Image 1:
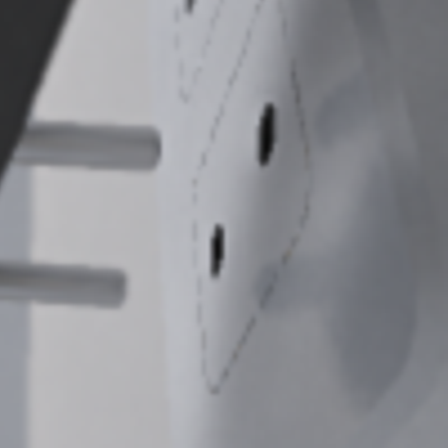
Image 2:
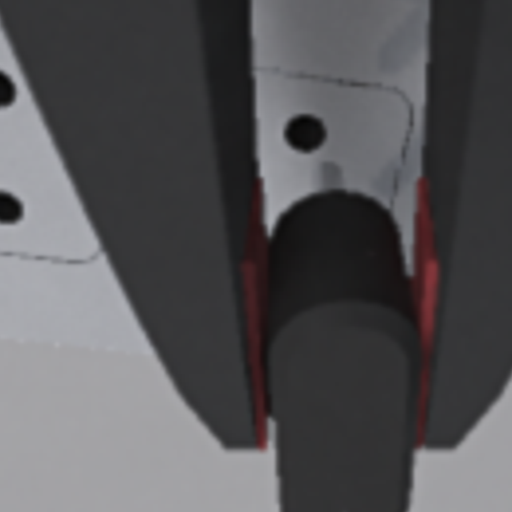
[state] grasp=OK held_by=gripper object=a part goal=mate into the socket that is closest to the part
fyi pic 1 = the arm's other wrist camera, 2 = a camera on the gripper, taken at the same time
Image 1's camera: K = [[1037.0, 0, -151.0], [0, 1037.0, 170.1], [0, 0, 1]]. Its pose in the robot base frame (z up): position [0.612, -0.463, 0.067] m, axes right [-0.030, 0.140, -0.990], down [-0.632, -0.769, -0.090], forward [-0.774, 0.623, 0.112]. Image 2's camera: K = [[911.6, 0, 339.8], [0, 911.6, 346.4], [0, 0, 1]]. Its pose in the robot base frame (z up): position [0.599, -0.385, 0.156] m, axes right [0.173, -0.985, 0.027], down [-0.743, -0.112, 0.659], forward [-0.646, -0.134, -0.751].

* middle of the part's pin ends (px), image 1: (140, 223)
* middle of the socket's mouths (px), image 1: (239, 196)
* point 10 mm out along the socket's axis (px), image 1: (138, 187)
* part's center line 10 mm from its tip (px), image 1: (38, 216)
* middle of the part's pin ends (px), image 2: (327, 233)
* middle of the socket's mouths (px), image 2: (295, 191)
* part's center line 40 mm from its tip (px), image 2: (346, 448)
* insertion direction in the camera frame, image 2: [-0.03, -0.66, 0.75]
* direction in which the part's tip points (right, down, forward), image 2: [-0.06, -0.66, 0.75]
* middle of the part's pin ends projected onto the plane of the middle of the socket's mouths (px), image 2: (326, 195)
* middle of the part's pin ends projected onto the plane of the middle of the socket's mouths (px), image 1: (244, 233)

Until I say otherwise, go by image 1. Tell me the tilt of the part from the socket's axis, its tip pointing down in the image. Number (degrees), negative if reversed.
-2

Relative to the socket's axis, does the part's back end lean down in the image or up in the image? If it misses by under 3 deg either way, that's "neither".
neither

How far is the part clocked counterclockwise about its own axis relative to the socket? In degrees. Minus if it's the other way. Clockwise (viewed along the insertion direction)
10

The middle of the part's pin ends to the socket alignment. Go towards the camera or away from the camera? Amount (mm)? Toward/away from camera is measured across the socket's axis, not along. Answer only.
away, 2.9 mm

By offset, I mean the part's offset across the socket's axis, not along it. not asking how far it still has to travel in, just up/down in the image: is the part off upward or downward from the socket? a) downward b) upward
a

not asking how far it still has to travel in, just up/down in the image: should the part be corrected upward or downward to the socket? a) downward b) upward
b

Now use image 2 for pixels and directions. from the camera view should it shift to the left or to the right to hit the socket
to the left

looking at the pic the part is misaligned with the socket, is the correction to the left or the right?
to the left

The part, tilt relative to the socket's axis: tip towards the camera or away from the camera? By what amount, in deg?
0 deg
